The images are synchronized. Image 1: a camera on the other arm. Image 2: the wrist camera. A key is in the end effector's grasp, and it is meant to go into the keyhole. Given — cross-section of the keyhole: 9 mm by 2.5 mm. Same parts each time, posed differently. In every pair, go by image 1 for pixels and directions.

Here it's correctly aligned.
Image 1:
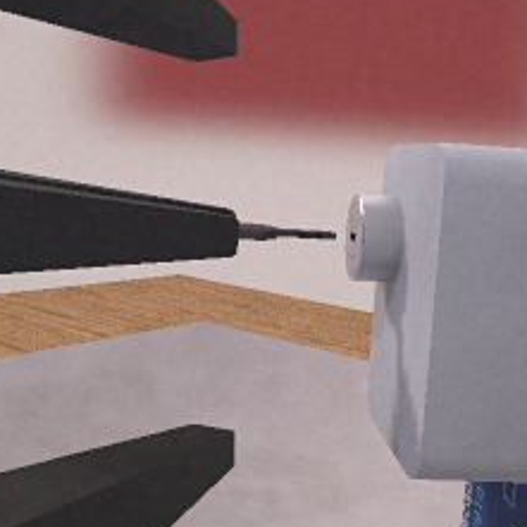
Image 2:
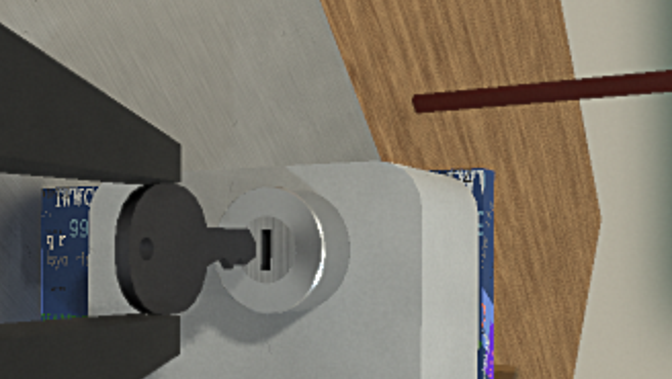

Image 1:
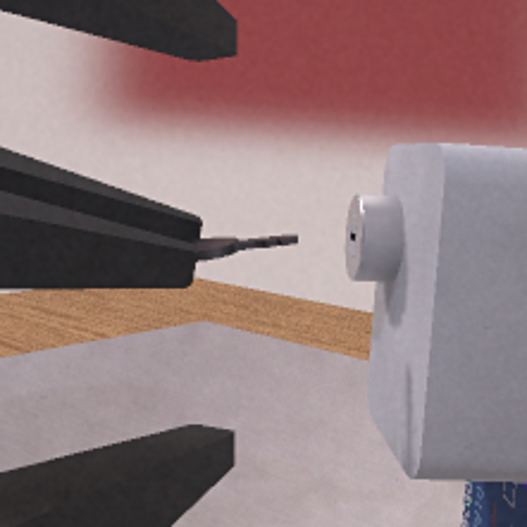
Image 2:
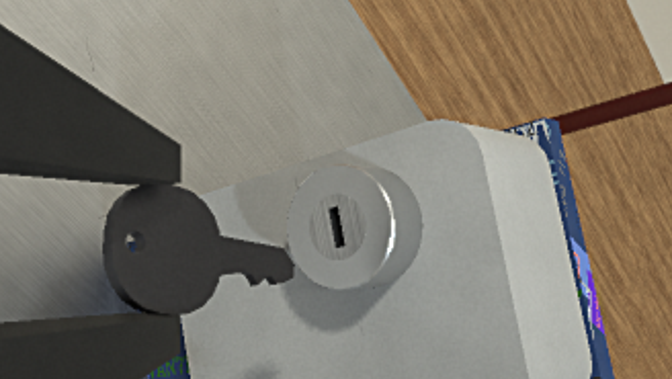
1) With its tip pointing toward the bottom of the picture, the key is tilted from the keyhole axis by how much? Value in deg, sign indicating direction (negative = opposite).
-9.2
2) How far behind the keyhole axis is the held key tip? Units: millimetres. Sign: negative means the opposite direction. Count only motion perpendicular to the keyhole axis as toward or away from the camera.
-9
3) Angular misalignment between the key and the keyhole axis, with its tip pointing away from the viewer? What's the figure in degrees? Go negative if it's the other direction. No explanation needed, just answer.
-13.1
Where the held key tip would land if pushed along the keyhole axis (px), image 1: [358, 242]

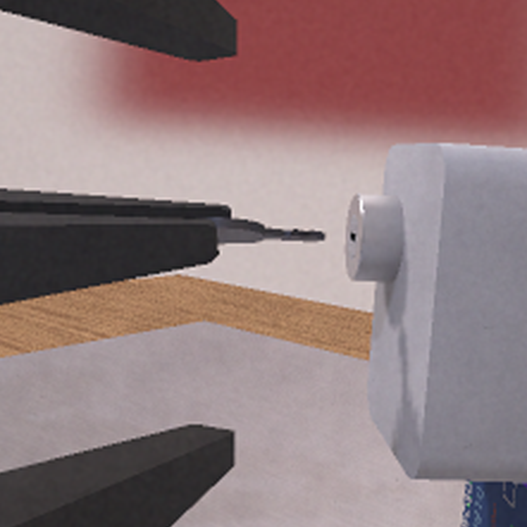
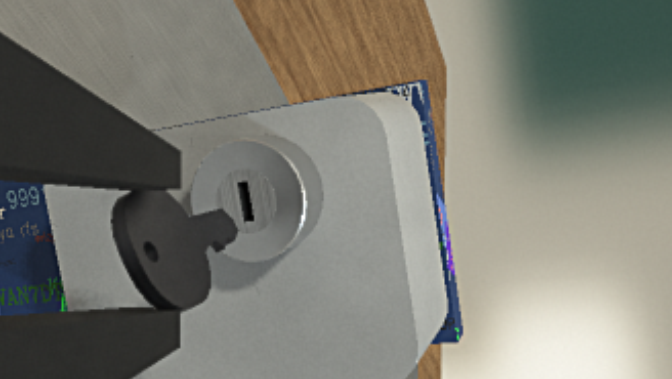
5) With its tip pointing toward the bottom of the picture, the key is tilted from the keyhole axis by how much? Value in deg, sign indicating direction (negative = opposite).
0.0
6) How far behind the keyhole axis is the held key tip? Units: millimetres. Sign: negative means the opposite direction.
-4
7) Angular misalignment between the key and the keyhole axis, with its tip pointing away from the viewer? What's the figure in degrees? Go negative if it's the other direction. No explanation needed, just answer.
-2.0
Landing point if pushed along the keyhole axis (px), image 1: [355, 238]
